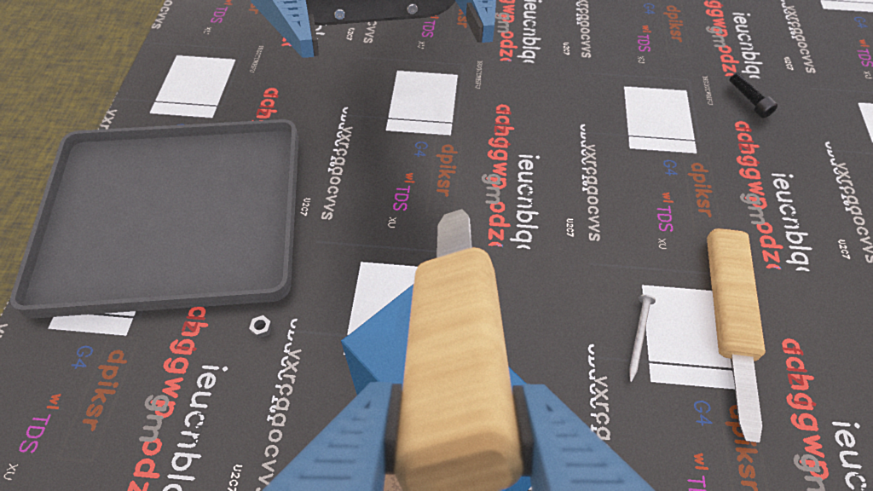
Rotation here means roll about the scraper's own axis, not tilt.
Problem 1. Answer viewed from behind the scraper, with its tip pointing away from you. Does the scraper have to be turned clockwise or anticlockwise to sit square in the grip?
Clockwise
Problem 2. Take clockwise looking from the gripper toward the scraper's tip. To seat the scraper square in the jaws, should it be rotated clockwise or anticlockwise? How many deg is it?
19.7° clockwise
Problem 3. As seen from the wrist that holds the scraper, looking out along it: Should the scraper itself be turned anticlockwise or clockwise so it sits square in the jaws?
Clockwise
